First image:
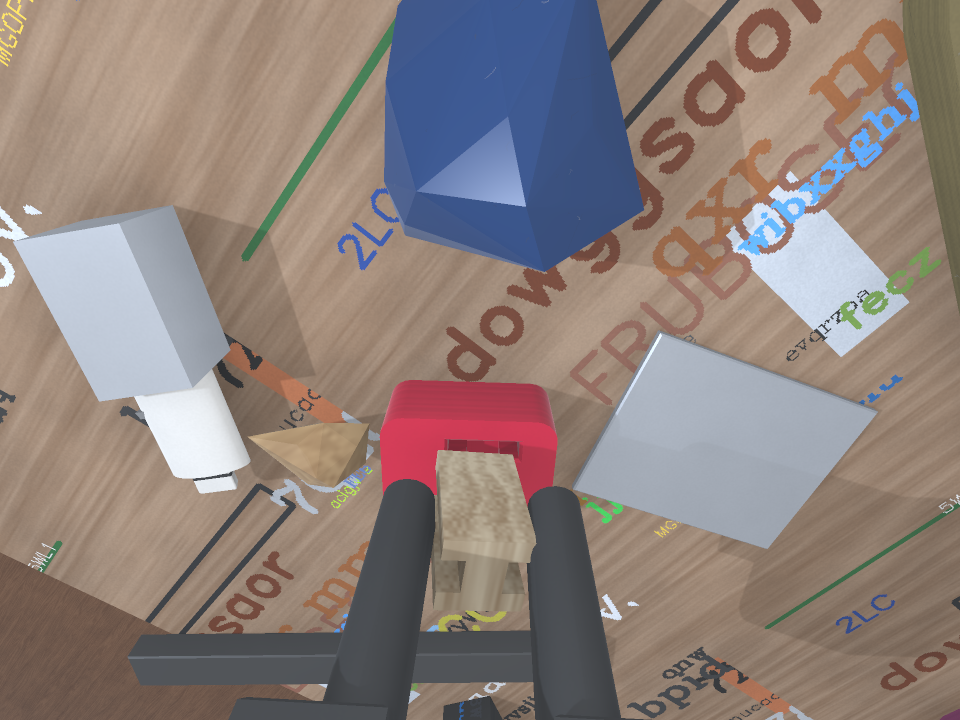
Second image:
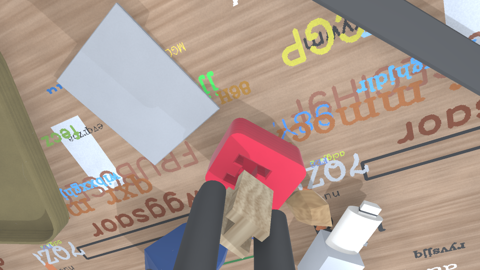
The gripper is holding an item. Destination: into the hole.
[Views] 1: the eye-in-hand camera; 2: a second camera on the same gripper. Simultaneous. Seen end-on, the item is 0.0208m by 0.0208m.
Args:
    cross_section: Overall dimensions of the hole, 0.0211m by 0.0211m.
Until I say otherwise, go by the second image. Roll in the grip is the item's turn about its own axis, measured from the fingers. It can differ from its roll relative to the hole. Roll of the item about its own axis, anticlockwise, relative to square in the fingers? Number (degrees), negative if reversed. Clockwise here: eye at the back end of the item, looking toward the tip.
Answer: -7
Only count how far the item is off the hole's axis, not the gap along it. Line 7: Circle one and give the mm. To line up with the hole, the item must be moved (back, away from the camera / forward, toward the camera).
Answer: Forward, toward the camera, 4.3 mm
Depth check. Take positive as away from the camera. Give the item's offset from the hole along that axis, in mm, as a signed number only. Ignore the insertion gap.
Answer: +4.3
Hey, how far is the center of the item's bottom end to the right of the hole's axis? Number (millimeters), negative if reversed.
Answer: +1.7
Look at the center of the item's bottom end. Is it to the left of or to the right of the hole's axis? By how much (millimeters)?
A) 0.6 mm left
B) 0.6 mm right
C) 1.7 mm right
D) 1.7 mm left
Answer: C
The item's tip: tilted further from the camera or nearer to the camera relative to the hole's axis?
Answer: further
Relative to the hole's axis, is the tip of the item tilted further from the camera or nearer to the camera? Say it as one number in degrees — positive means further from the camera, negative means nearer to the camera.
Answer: +2
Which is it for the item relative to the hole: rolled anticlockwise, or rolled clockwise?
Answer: clockwise
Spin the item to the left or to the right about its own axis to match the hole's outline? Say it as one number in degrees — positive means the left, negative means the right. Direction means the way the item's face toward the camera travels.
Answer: +7
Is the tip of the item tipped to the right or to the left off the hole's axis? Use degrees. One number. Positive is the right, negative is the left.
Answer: +6
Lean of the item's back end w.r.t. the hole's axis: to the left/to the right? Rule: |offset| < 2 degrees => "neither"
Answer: left
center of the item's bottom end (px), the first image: (470, 483)
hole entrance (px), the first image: (482, 471)
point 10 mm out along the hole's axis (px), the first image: (482, 493)
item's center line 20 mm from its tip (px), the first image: (477, 533)
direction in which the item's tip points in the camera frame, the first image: [-0.11, -0.42, 0.90]
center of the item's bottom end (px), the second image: (248, 191)
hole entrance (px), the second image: (246, 176)
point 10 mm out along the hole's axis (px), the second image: (245, 186)
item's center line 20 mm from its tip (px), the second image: (242, 214)
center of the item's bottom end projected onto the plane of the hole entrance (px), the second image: (248, 182)
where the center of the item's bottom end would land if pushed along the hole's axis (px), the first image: (471, 463)
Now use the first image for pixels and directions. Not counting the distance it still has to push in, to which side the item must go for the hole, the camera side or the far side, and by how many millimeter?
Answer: To the far side, 3.2 mm.
